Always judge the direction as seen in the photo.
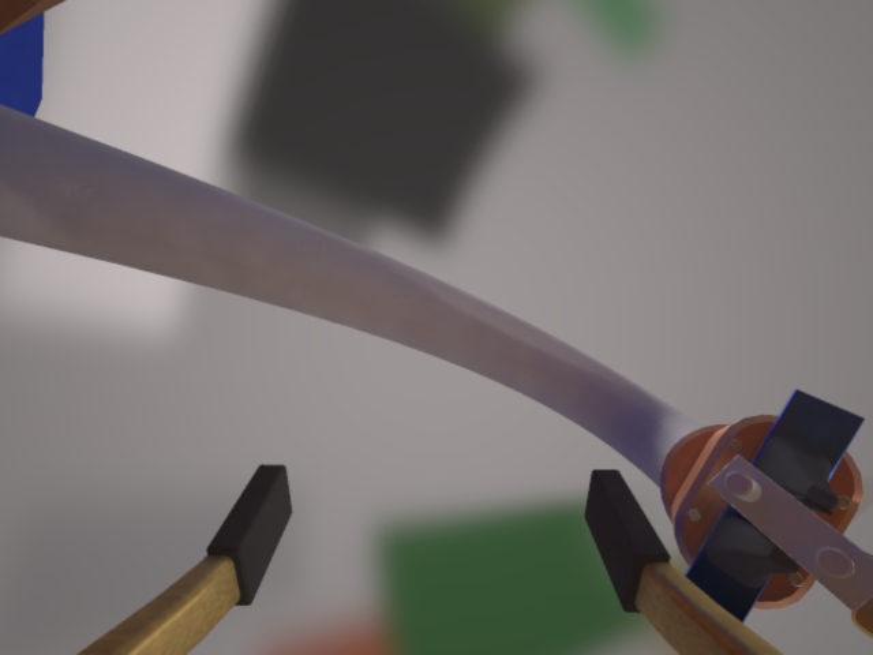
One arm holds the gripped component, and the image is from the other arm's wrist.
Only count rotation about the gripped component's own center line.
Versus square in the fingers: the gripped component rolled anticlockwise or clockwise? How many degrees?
Clockwise, 13.0°

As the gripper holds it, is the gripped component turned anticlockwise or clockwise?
Clockwise
